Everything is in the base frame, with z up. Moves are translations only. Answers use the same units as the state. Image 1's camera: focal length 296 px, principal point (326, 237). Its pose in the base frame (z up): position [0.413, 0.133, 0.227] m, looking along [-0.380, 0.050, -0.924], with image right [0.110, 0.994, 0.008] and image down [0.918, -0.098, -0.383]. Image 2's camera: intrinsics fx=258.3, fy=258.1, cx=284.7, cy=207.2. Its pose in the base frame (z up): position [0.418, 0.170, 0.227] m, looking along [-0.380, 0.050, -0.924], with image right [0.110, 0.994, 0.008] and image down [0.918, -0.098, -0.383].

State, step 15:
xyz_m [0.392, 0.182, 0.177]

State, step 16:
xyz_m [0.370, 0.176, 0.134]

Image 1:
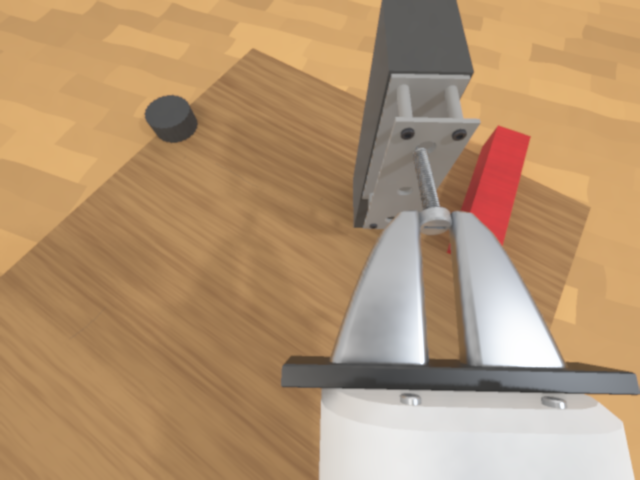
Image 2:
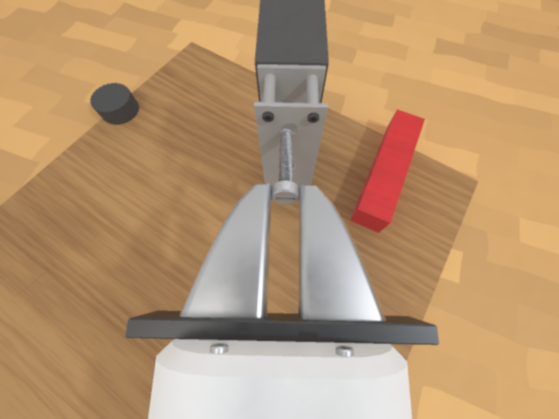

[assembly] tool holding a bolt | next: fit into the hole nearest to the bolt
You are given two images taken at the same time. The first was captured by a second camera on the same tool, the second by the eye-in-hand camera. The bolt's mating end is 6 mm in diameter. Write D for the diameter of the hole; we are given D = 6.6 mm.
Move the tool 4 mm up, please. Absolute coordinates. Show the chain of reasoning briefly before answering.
Now at [0.370, 0.176, 0.134]
Move by [0.000, 0.000, 0.004]
x: 0.370 + 0.000 = 0.370
y: 0.176 + 0.000 = 0.176
z: 0.134 + 0.004 = 0.138
Answer: [0.370, 0.176, 0.138]

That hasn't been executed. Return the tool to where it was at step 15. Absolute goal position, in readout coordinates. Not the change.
[0.392, 0.182, 0.177]
